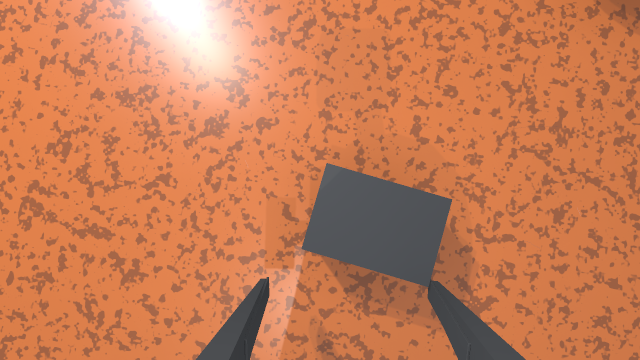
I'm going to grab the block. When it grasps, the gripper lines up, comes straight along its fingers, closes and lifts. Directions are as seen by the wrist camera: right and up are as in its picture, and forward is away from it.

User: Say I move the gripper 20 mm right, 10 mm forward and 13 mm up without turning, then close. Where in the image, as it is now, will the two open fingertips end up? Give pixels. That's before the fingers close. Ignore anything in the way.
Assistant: (315, 251) and (464, 252)

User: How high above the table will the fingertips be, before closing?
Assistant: 28 mm

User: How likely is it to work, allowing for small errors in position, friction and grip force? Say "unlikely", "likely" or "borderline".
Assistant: unlikely

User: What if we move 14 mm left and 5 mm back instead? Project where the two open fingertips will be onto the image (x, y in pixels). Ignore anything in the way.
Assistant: (234, 291) and (399, 293)

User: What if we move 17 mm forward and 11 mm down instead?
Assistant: (274, 296) and (416, 298)
